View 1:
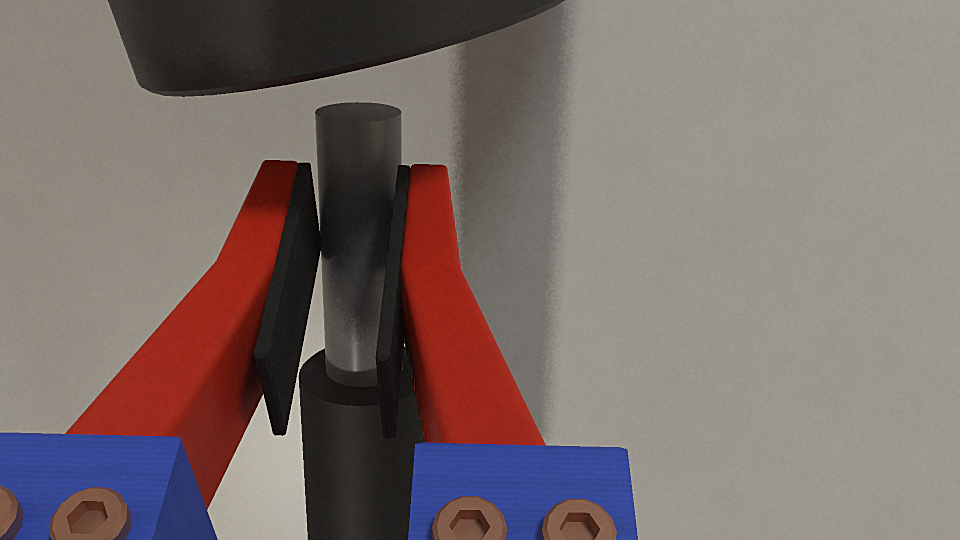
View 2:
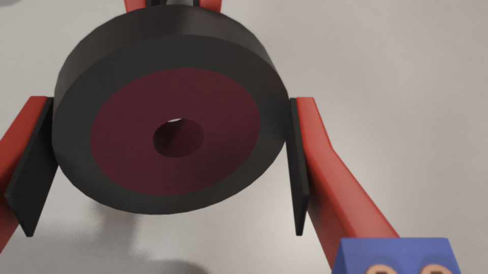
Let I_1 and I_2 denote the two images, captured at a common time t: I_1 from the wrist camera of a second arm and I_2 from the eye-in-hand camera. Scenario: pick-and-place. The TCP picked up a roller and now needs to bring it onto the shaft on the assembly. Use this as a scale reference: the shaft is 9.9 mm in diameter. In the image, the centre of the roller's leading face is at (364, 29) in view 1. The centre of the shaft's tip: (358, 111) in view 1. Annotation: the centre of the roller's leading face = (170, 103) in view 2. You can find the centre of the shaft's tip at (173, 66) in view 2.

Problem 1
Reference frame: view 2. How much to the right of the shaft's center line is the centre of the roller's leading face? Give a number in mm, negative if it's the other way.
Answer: 0.6
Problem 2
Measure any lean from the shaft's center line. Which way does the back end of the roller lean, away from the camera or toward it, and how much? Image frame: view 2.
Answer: Toward the camera, 4 degrees.
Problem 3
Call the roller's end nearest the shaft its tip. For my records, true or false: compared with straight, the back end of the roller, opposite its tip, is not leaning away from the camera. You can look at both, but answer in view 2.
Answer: True
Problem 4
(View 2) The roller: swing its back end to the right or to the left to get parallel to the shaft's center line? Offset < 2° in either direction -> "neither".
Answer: Left
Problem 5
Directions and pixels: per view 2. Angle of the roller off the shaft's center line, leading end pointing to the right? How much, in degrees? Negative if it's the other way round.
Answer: -13
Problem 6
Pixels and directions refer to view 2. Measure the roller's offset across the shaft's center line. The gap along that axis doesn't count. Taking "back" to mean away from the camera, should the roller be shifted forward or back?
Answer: forward
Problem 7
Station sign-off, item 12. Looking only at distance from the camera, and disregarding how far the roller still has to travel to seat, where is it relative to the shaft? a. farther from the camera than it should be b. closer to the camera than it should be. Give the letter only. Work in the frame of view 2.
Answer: a
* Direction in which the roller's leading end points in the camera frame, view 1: [0.21, 0.89, 0.40]
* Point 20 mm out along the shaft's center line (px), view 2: (165, 121)
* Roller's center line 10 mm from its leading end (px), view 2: (176, 130)
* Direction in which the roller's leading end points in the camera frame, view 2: [-0.25, -0.66, 0.71]
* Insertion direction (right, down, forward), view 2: [-0.02, -0.70, 0.72]
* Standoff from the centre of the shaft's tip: 8.6 mm
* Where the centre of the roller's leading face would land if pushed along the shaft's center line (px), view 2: (174, 81)
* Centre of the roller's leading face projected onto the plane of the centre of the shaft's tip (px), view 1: (365, 103)
